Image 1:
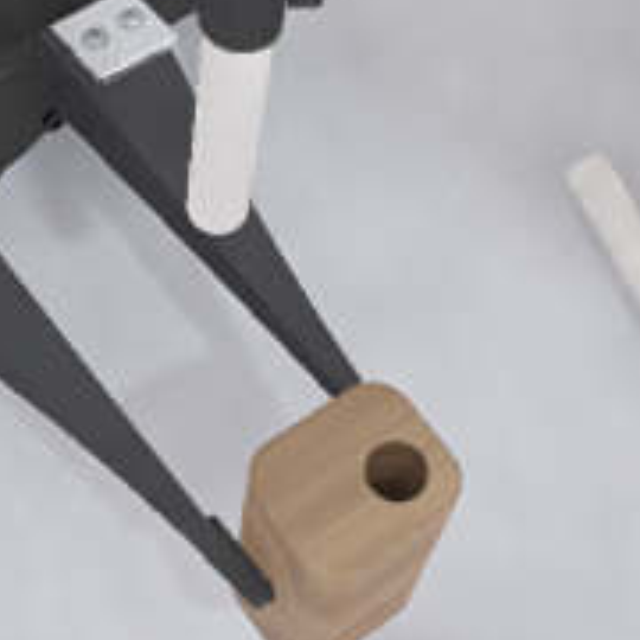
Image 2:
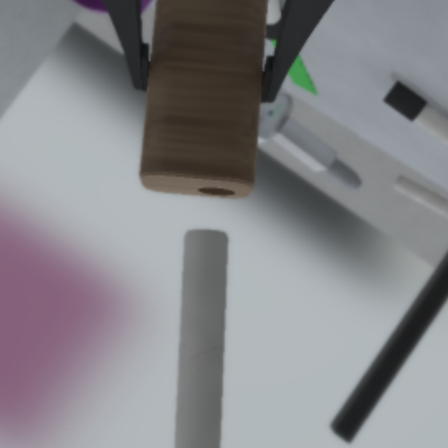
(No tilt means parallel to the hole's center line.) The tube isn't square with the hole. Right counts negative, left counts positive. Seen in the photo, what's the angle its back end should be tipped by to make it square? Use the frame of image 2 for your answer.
2.3°
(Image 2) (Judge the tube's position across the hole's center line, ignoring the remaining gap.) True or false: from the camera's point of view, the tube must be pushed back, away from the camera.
True
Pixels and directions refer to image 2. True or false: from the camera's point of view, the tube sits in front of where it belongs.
True
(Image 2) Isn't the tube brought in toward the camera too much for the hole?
Yes
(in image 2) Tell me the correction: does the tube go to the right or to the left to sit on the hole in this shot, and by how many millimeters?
To the right, 1 millimeter
